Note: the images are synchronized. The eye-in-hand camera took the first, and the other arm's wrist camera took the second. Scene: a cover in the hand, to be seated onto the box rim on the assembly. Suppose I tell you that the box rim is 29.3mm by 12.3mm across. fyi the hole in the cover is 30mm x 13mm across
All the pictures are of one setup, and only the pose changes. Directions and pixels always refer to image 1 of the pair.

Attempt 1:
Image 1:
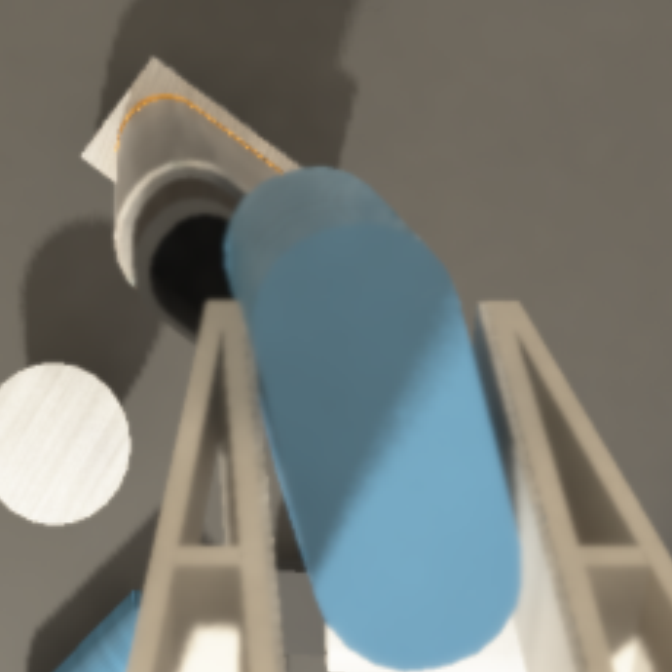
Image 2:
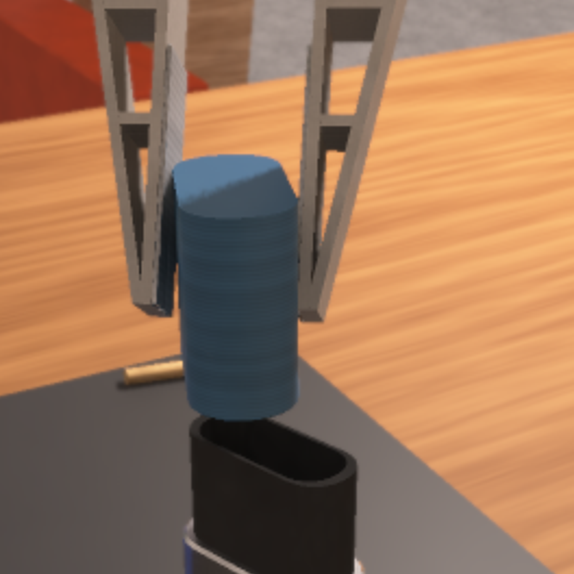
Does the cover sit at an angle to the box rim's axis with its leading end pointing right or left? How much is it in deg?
Left, 1°
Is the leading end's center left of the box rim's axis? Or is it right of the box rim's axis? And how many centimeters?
Right, 0.5 cm
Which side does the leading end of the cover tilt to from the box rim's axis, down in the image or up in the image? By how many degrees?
Up, 3°
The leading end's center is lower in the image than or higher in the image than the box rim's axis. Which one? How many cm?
0.0 cm
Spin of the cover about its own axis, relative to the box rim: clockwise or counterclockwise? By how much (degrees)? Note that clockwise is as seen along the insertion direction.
Clockwise, 40°
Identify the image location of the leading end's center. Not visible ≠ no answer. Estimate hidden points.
(336, 349)
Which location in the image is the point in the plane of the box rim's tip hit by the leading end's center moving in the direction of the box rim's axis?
(322, 324)
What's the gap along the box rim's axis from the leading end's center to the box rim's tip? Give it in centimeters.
1.1 cm

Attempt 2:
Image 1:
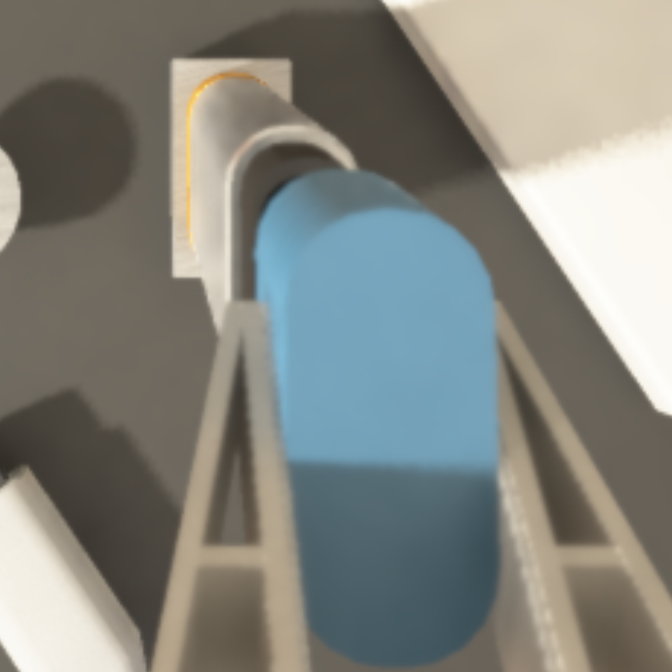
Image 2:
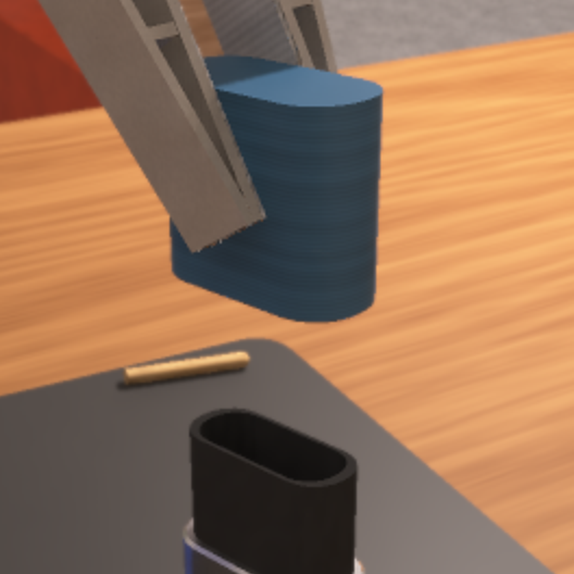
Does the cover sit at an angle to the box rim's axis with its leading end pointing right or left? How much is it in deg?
0°
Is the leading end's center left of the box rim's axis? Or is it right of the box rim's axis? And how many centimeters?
0.0 cm
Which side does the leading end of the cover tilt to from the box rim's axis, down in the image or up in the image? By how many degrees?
0°
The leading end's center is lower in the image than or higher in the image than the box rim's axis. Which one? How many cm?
0.0 cm
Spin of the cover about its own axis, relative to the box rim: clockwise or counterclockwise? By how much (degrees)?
0°
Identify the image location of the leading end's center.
(343, 354)
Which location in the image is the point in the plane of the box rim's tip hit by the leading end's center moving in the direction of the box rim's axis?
(312, 301)
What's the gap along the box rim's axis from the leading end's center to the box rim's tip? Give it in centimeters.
2.6 cm

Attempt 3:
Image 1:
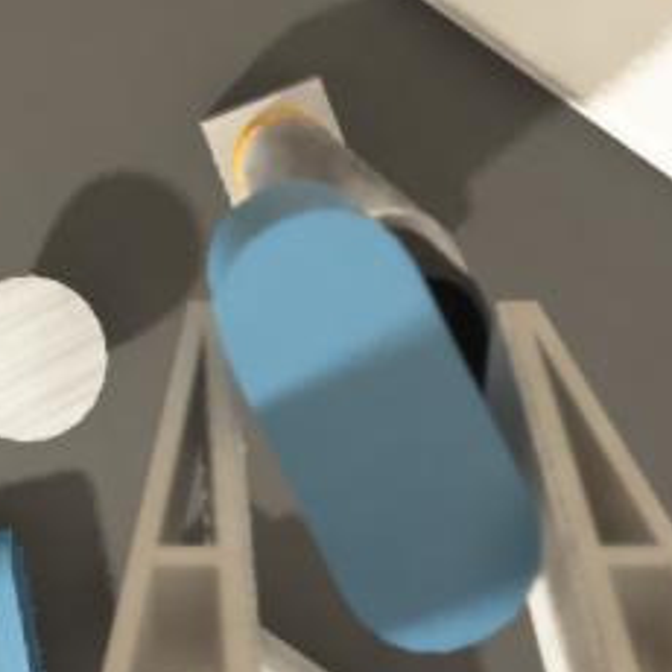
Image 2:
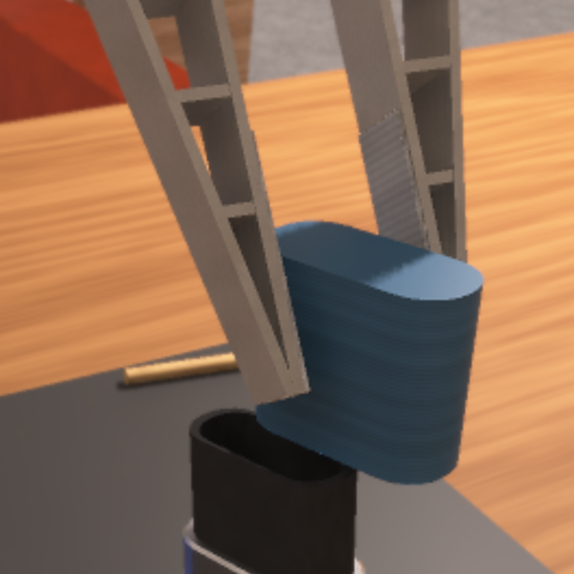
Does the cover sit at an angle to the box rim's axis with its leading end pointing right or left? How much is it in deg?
Right, 2°
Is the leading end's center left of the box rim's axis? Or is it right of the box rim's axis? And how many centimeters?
Left, 1.1 cm
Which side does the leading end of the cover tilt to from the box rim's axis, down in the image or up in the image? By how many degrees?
Down, 3°
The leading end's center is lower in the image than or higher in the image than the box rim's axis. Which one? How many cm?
Higher, 0.6 cm
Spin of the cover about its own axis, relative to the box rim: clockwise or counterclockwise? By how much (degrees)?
Counterclockwise, 5°
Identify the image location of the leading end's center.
(340, 358)
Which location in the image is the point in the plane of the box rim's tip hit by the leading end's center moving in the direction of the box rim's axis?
(338, 353)
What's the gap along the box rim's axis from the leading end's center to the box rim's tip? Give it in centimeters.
0.2 cm

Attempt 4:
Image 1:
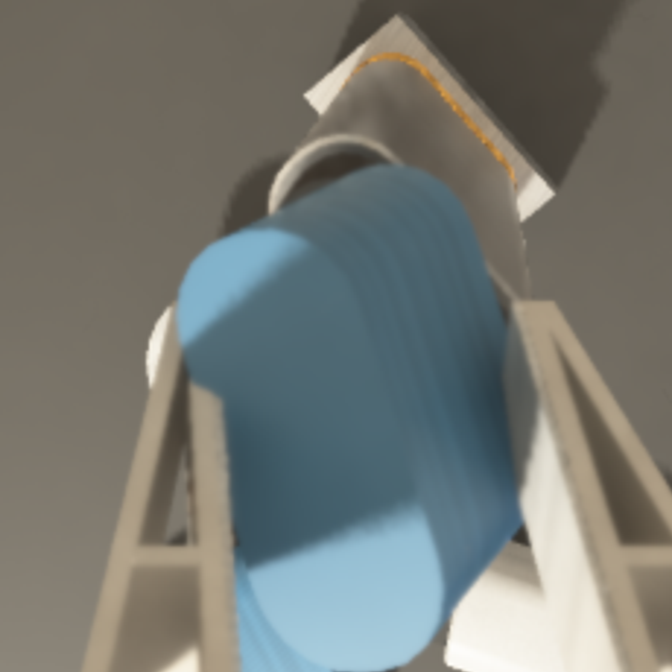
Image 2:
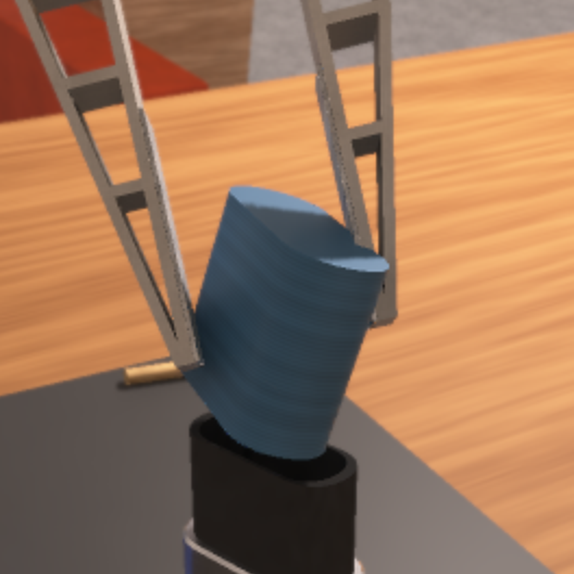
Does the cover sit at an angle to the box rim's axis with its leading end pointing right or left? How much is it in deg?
Right, 17°
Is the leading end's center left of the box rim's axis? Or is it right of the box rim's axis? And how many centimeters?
Right, 0.3 cm
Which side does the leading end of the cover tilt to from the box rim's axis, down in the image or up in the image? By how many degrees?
Up, 3°
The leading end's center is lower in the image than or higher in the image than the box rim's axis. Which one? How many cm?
Lower, 0.1 cm
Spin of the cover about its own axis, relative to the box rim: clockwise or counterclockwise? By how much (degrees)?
Clockwise, 23°
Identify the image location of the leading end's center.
(427, 347)
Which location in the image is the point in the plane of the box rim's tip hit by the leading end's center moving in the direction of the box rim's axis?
(428, 330)
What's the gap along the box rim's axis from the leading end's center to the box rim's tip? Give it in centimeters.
0.6 cm

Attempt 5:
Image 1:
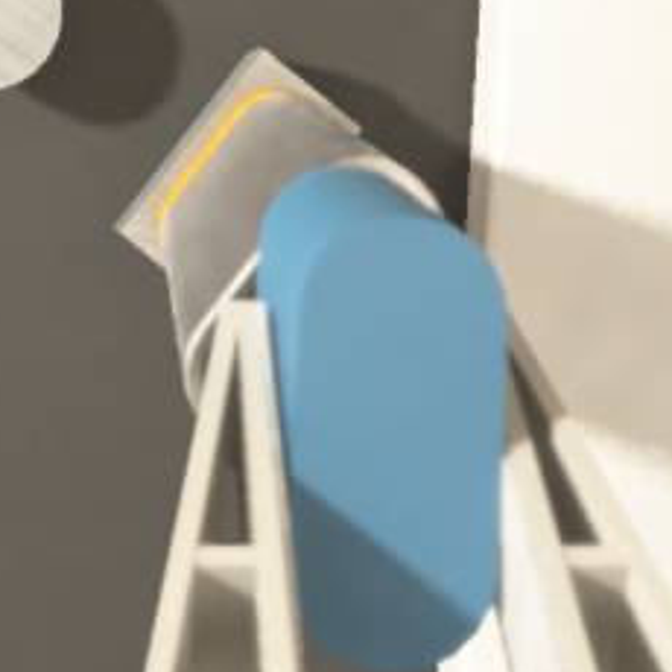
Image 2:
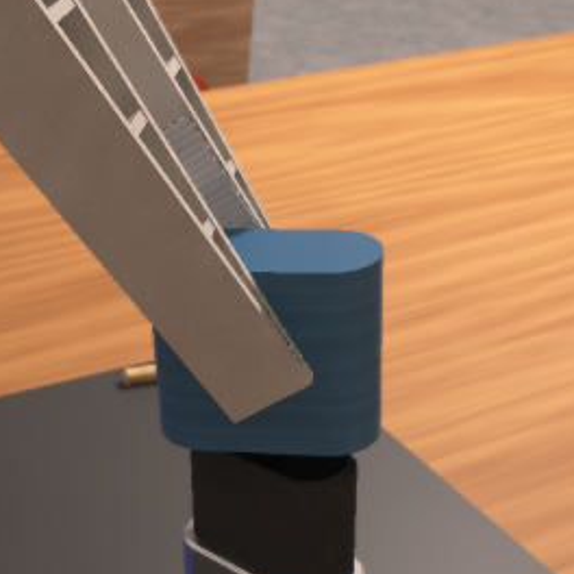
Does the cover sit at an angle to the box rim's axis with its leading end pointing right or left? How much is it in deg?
Left, 2°
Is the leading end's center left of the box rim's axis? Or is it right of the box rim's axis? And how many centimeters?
0.0 cm
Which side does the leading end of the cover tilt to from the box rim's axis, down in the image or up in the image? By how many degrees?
Up, 1°
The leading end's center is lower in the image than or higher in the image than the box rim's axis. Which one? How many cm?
0.0 cm
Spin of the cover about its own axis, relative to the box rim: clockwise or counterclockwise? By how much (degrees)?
Counterclockwise, 35°
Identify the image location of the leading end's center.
(339, 351)
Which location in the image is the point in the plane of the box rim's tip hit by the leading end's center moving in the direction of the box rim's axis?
(336, 344)
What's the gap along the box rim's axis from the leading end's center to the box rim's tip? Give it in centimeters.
0.3 cm

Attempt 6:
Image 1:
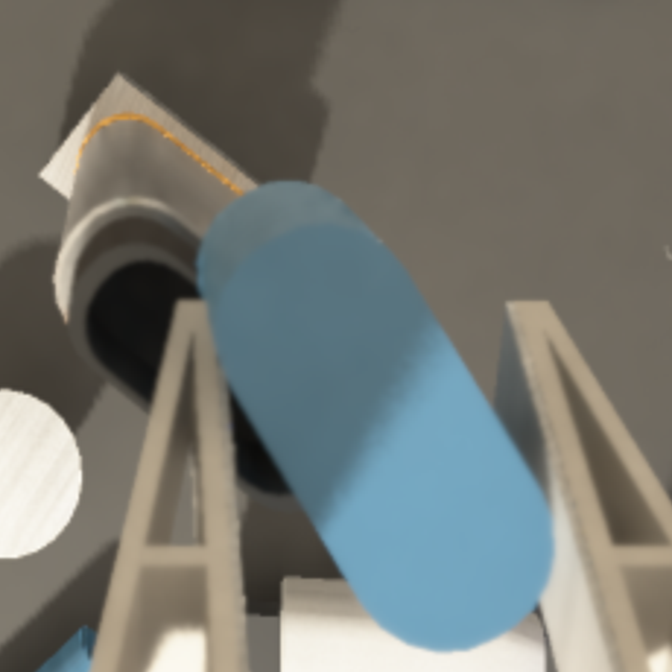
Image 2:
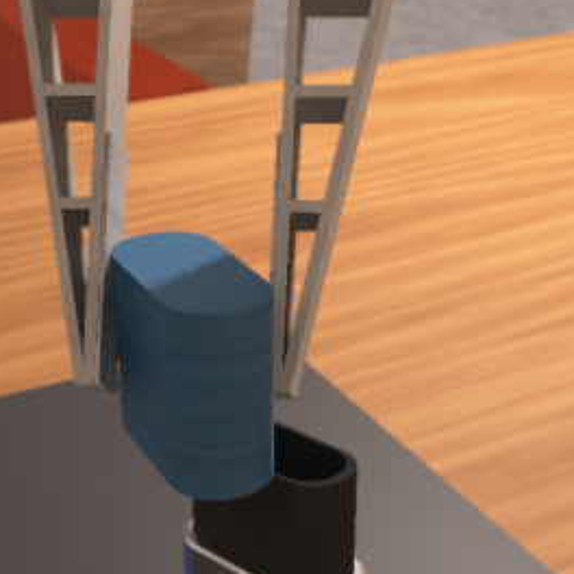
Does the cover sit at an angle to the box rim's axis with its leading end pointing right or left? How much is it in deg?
0°
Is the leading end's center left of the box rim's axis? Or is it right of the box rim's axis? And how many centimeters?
Right, 1.1 cm
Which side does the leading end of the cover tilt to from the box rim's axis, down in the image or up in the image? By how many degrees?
0°
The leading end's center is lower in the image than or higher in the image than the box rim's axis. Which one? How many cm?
Higher, 0.2 cm
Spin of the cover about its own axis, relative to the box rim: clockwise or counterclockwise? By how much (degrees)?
Clockwise, 21°
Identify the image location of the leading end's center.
(337, 354)
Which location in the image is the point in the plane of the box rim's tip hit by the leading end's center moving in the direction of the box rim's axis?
(336, 353)
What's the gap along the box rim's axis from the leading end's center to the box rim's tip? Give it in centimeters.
0.0 cm
